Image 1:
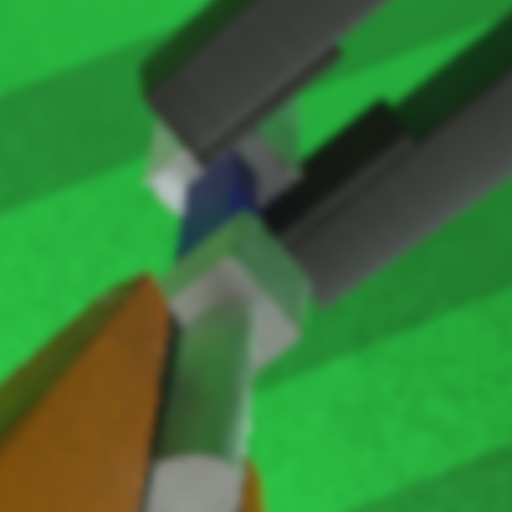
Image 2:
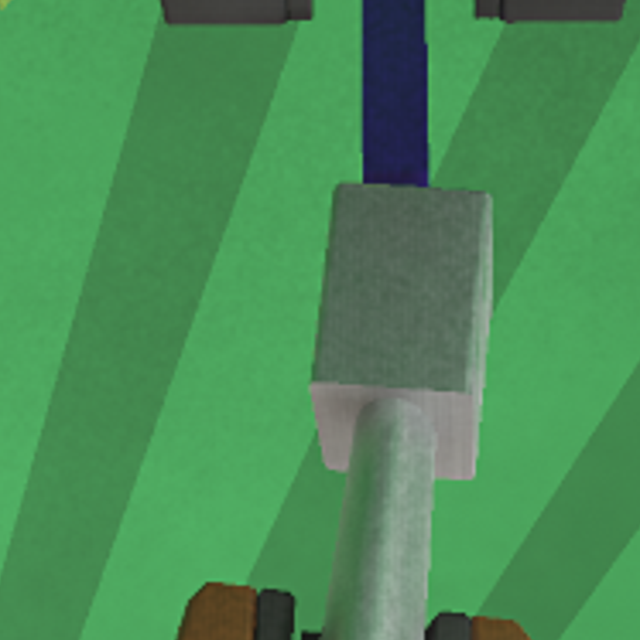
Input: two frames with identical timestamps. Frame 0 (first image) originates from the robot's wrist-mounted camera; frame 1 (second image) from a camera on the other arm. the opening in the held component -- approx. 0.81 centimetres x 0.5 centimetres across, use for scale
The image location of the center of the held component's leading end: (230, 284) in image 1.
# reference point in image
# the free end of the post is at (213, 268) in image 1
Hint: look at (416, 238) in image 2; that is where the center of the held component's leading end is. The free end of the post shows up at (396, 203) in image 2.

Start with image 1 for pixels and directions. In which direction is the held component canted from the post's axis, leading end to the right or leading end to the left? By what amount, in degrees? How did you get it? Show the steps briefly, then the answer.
Leading end at (230, 284)
30 mm back along its center line: (189, 406)
If it were straight, that would be at (219, 429)
The difference has a component of 31.6 px to the left
At about 11.68 px/mm, that's 31.6 / 11.68 = 2.7 mm
Its back end leans asin(2.7 / 30) = 5° that way, so its leading end points to the right
Answer: 5 degrees right
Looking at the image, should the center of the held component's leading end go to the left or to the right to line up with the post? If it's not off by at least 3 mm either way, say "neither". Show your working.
Leading end at (230, 284), post at (213, 268)
Gap along the axis ≈ 3.4 mm
Pushed straight on, it lands at (231, 270)
Its miss has a component of 17.5 px to the right
Scale that way ≈ 9.77 px/mm
Offset = 17.5 / 9.77 = 1.8 mm
Answer: neither
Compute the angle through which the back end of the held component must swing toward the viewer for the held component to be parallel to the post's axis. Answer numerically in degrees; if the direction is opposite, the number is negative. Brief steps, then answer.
Leading end at (230, 284)
30 mm back along its center line: (189, 406)
If it were straight, that would be at (219, 429)
The difference has a component of 20.2 px toward the viewer
At about 10.22 px/mm, that's 20.2 / 10.22 = 2.0 mm
Its back end leans asin(2.0 / 30) = 4° that way, so its leading end points away from the viewer
Answer: -4
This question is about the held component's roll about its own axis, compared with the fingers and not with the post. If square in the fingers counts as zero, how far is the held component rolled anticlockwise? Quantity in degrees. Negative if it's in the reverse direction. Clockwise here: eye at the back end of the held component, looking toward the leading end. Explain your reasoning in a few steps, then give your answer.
Across its leading end, its midline runs from (196, 247) to (263, 322)
Square in the fingers, that would run from (207, 240) to (251, 328)
So it's rolled about 15° anticlockwise
Answer: 15
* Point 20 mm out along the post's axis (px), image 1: (205, 356)
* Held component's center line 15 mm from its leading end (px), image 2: (394, 445)
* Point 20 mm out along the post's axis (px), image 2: (399, 474)
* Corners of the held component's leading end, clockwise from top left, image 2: (332, 178), (494, 188), (493, 294), (347, 283)
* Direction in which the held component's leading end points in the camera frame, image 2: [0.10, -0.97, 0.22]
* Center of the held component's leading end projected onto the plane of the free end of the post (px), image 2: (416, 193)
